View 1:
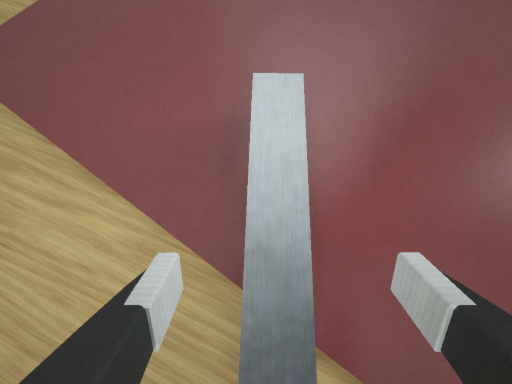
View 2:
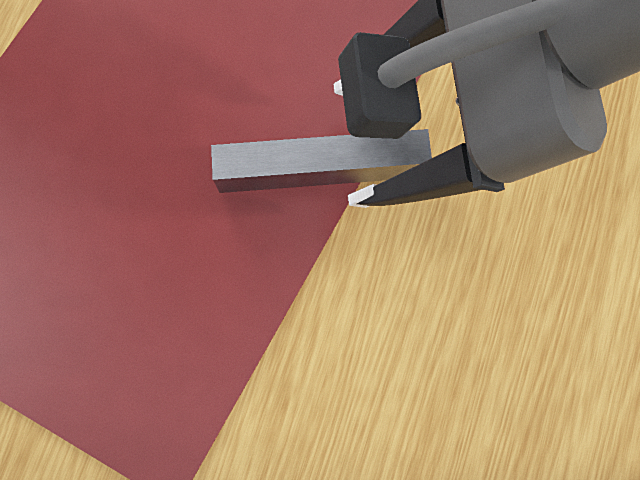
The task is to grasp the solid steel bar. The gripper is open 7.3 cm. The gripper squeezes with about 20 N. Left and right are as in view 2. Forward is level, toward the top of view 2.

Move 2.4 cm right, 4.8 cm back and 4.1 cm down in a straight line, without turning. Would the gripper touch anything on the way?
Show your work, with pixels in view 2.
Path of the gripper's tip: [349, 145] to [380, 228]
Height above the table: 3.6 cm to -0.6 cm
After 3.7 cm, a finger hits the solid steel bar at [353, 141].
Answer: Yes
